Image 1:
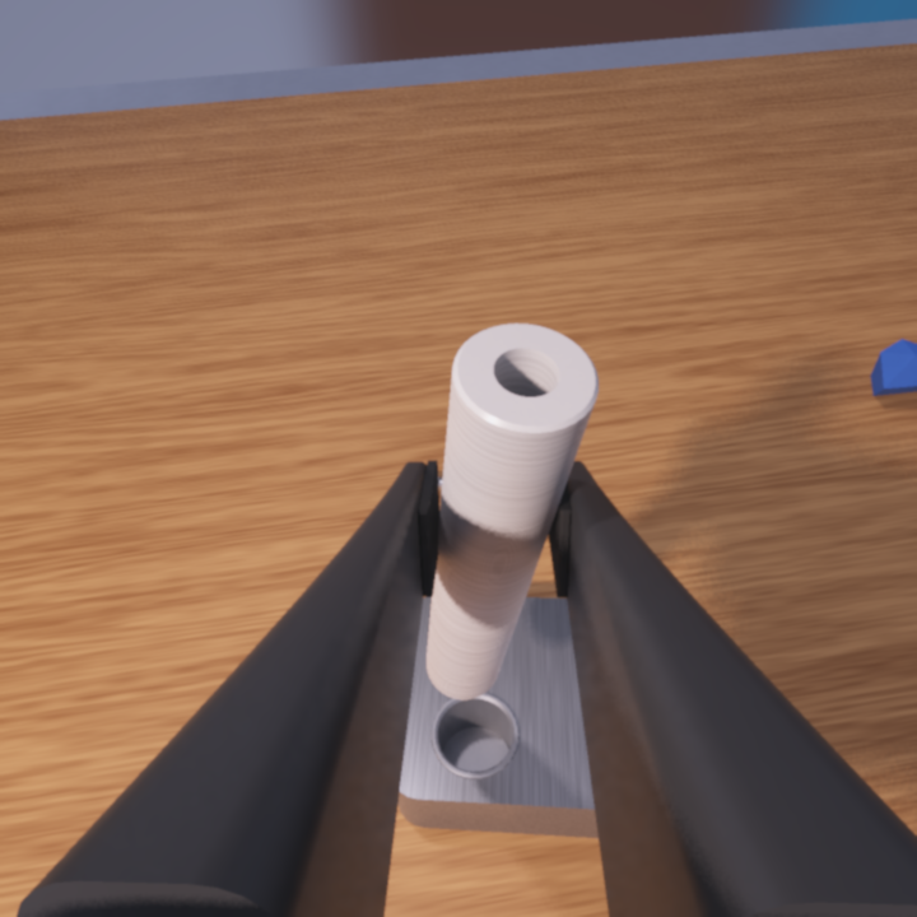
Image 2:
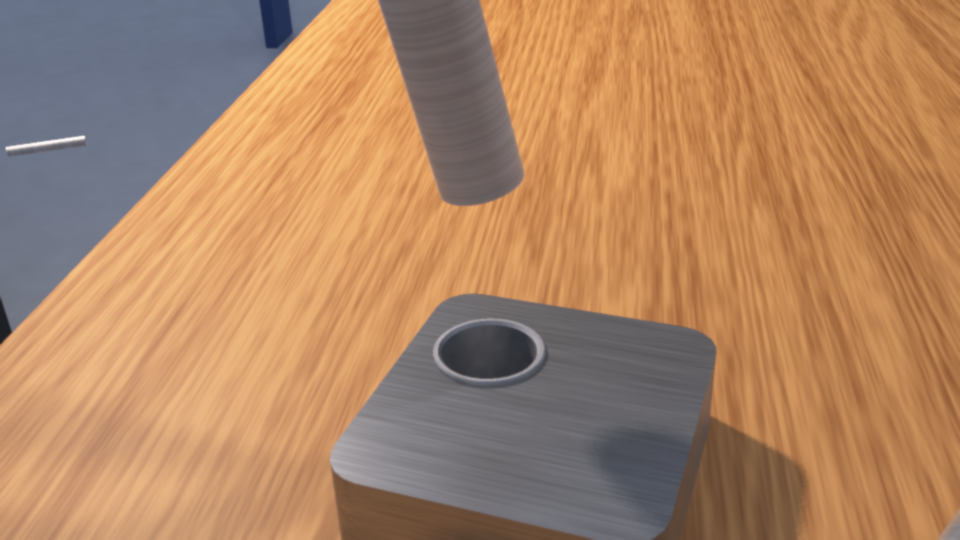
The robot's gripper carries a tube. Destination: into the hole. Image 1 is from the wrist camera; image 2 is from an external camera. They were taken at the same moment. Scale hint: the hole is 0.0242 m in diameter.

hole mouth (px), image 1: (474, 732)
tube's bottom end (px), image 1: (463, 662)
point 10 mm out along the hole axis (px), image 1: (473, 717)
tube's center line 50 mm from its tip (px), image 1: (480, 583)
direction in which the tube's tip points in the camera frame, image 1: [-0.07, 0.59, 0.81]
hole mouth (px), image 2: (489, 348)
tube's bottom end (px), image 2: (481, 182)
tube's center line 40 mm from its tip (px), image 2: (434, 19)
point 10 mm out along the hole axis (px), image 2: (487, 315)
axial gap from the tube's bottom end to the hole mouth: 44.9 mm
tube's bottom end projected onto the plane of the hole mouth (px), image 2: (487, 343)
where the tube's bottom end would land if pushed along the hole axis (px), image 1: (467, 735)
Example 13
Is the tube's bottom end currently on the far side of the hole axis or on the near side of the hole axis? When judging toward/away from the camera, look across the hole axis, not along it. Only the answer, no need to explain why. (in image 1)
near side
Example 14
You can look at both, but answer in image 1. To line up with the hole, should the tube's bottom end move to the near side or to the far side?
far side
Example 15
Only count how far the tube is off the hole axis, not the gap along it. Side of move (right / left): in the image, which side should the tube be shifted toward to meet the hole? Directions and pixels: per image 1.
Right
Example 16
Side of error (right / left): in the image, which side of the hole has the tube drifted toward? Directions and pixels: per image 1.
Left
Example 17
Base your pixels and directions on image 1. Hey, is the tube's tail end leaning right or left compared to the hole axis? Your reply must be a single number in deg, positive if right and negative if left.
6
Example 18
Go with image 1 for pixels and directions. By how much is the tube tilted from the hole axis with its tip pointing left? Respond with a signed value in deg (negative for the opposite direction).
6
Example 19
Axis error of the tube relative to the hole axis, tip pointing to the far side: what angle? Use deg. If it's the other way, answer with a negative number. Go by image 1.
11
